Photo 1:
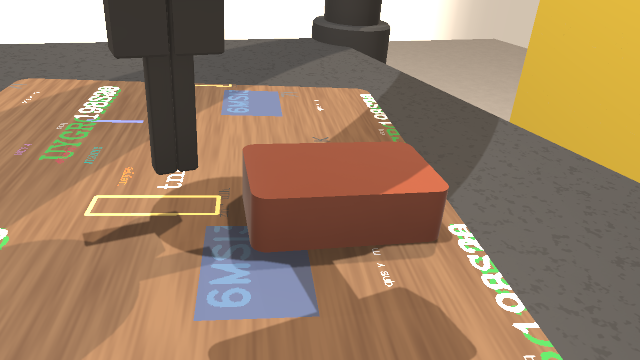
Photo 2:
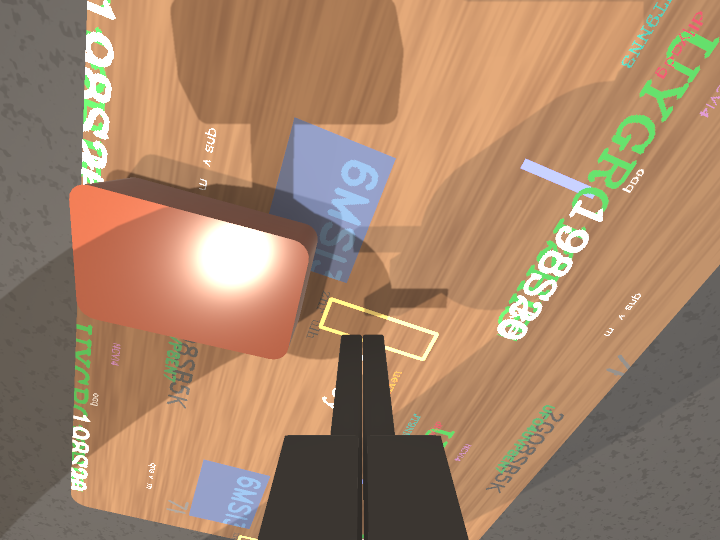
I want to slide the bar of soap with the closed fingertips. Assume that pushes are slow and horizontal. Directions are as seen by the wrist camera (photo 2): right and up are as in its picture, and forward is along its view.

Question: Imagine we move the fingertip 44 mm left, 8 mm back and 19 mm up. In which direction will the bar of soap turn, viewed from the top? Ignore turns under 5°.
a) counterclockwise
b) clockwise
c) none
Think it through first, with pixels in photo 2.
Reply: The push goes from (362, 342) to (247, 296).
In photo 2, it goes mostly left.
The center of mass is at (204, 269). Projected to the push's height, it's at (195, 277).
The push's line passes through the center of mass.
Pushing left, through the center of mass, slides it with almost no turn.
Answer: c
